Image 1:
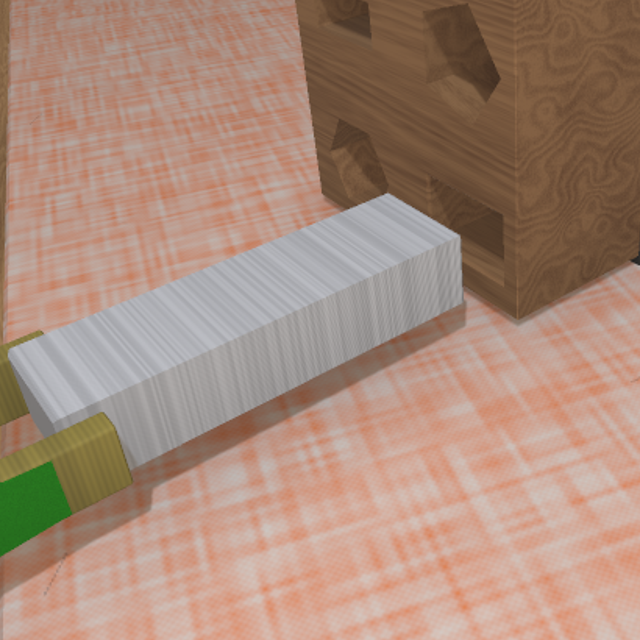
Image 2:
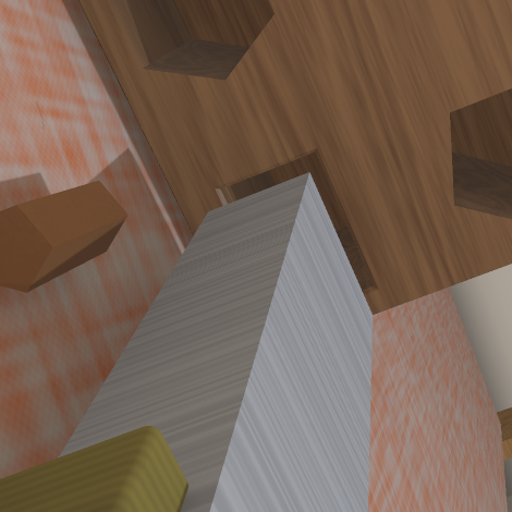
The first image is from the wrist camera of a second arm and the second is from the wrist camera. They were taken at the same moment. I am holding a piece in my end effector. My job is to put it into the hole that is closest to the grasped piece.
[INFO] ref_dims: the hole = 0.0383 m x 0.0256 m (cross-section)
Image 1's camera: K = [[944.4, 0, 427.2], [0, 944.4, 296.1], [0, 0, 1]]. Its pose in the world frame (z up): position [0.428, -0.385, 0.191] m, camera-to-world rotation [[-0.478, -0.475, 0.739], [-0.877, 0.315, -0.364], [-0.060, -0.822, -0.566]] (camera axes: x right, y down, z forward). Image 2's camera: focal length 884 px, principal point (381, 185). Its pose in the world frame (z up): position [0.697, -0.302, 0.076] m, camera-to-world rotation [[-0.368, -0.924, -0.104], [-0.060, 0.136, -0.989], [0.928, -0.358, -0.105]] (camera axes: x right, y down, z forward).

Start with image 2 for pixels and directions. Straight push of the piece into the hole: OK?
Yes. It's lined up and straight, so slide it straight in.
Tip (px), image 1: (427, 245)
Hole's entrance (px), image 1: (464, 229)
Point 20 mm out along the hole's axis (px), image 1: (417, 250)
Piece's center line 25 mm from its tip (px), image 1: (365, 273)
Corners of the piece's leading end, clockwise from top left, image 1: (393, 196), (460, 236), (463, 296), (398, 254)
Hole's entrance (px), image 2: (298, 239)
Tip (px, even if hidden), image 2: (292, 262)
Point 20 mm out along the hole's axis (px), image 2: (290, 269)
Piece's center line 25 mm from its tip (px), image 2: (280, 305)
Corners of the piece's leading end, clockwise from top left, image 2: (216, 212), (307, 177), (366, 310), (278, 342)
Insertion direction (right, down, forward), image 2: [0.00, -0.28, 0.96]
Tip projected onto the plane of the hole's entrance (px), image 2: (298, 239)
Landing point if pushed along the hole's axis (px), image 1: (464, 228)
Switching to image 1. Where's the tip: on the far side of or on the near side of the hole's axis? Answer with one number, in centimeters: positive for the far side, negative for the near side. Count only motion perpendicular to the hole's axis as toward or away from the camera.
-0.01
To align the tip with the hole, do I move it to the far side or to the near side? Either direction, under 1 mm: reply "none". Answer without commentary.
none
